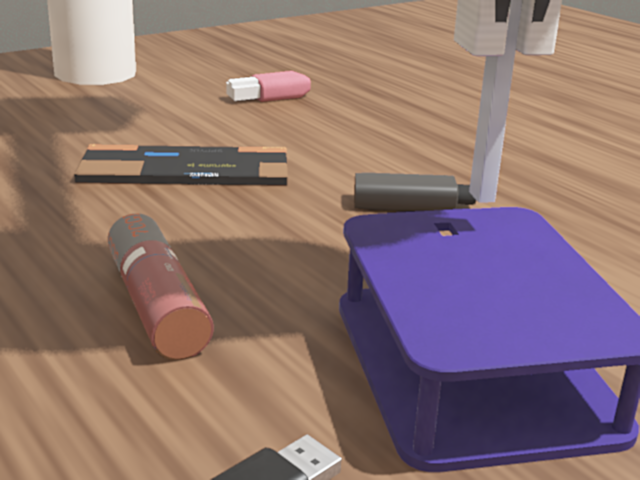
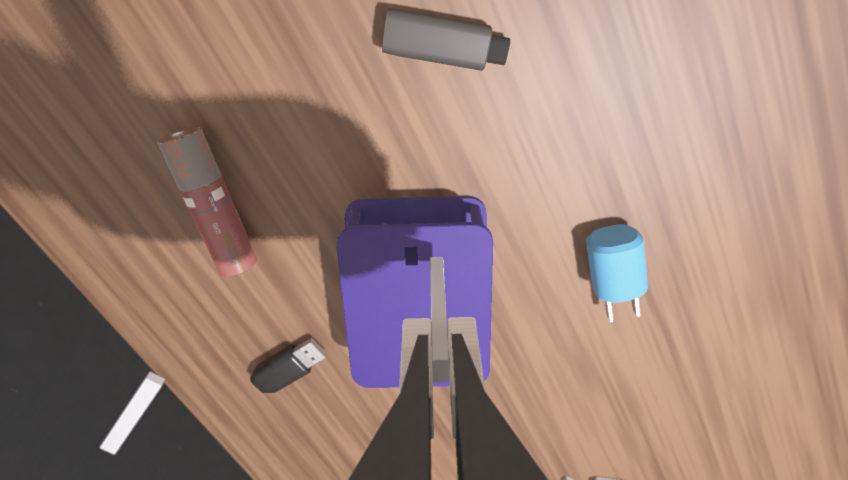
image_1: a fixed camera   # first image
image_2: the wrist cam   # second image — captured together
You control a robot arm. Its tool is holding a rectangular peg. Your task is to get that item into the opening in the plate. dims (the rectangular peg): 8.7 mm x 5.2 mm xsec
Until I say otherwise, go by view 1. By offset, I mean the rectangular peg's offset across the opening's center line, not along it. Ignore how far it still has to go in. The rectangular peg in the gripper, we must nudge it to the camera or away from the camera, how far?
To the camera, 4.5 mm.
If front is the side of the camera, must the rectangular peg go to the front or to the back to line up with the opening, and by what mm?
To the front, 4.5 mm.
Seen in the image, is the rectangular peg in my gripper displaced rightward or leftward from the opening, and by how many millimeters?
Rightward, 9.5 mm
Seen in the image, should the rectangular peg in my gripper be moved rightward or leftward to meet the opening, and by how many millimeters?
Leftward, 9.5 mm
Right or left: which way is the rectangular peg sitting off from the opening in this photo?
right
